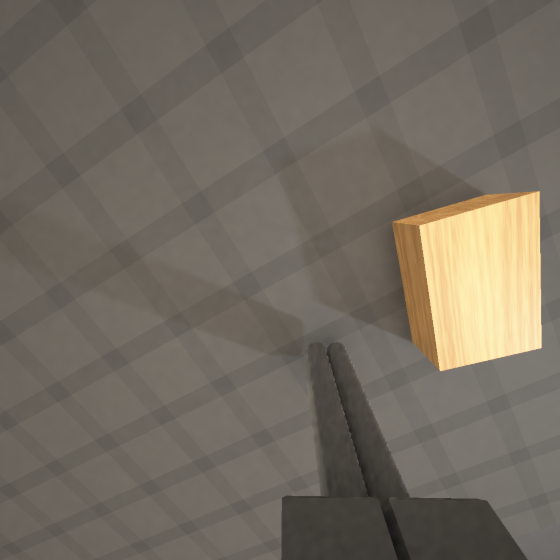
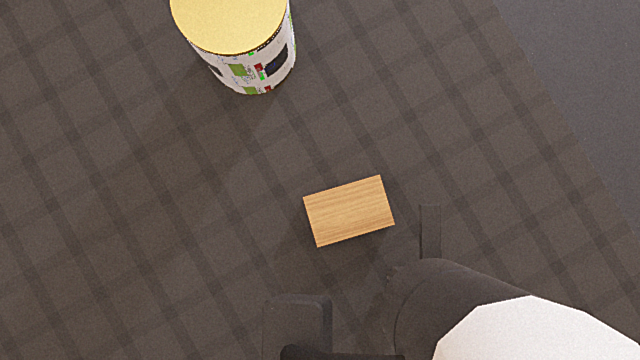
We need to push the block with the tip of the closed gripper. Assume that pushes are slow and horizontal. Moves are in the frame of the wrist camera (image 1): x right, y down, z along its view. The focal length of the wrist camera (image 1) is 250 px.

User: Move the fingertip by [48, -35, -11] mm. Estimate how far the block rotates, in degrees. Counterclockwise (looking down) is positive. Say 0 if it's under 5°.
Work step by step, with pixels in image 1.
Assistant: The push goes from [325, 362] to [435, 294].
In image 1, it goes mostly right.
The center of mass is at [463, 282]. Projected to the push's height, it's at [459, 280].
The push's line passes through the center of mass.
Pushing right, through the center of mass, slides it with almost no turn.
Answer: 0

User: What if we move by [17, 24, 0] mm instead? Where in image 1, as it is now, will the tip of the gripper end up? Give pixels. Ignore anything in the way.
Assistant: [359, 409]

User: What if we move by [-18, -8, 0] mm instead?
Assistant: [289, 345]

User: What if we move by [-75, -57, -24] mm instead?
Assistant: [148, 239]

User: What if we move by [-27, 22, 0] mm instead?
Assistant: [270, 406]
